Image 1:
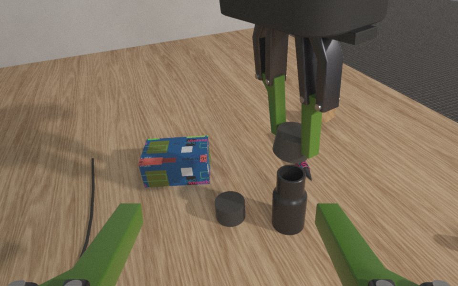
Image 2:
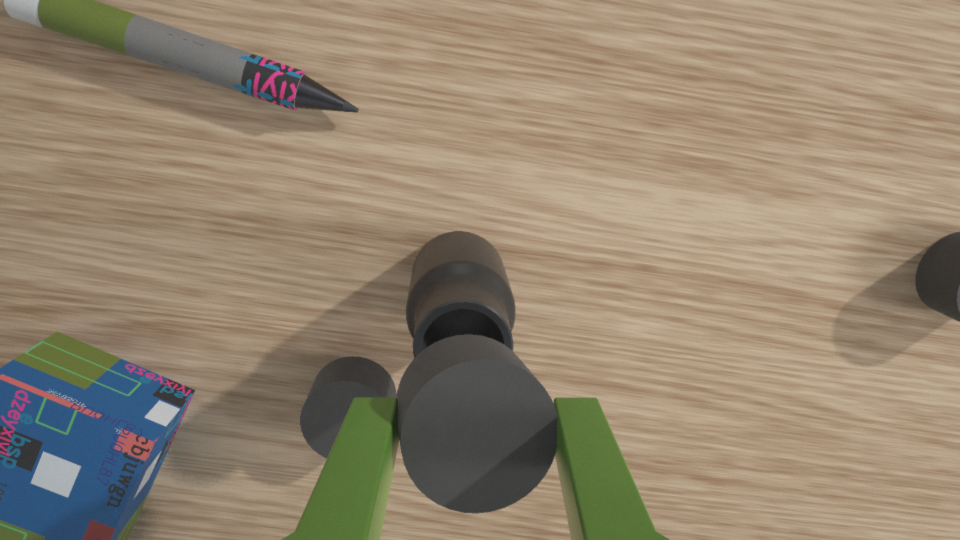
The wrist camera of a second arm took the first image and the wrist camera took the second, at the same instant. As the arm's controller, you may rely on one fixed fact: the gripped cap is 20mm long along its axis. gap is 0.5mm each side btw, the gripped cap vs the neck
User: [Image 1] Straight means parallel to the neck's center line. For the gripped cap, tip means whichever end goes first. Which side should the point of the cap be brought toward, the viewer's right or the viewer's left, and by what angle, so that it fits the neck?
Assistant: The viewer's right, 10.6°
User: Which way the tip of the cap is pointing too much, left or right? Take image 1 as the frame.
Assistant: It points too much to the left.
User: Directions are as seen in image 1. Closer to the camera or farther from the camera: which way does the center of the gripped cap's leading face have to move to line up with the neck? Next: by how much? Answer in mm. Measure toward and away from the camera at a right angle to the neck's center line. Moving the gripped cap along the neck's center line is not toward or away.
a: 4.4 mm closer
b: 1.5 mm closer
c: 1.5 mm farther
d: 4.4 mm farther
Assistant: c
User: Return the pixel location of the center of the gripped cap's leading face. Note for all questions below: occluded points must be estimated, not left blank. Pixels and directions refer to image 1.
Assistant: [290, 151]
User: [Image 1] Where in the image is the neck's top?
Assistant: [291, 173]
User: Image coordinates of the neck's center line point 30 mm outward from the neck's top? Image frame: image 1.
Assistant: [293, 145]
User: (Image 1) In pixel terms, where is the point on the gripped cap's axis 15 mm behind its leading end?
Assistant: [294, 137]
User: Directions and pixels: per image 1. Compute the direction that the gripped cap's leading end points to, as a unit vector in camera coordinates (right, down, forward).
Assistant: [-0.12, 0.80, 0.59]
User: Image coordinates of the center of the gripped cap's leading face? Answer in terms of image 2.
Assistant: [465, 401]
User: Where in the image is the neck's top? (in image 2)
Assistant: [463, 348]
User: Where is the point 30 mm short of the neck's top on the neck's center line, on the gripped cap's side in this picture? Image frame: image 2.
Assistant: [466, 404]
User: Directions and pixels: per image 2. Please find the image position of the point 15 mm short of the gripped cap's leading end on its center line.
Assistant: [476, 427]
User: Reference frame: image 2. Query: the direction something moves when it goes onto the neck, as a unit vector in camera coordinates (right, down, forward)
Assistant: [-0.04, -0.28, 0.96]
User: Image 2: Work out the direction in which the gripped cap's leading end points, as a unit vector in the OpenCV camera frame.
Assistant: [-0.16, -0.14, 0.98]
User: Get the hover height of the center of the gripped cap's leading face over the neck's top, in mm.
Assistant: 24.0
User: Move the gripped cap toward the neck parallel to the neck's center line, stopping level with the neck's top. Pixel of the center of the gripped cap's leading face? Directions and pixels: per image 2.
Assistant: [462, 357]
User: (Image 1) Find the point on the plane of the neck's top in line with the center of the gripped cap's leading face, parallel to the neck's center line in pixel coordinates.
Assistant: [288, 174]
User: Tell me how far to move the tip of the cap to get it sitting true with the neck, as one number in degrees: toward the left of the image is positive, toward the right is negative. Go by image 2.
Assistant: -7.3°
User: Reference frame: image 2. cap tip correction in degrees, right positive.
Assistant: 7.3
